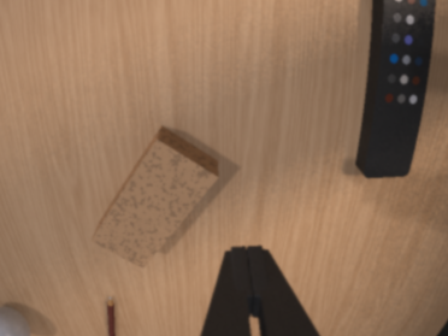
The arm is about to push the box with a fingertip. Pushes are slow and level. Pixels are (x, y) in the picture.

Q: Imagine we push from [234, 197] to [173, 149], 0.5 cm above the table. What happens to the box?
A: It slides, and turns counterclockwise by about 35° (seen from above).
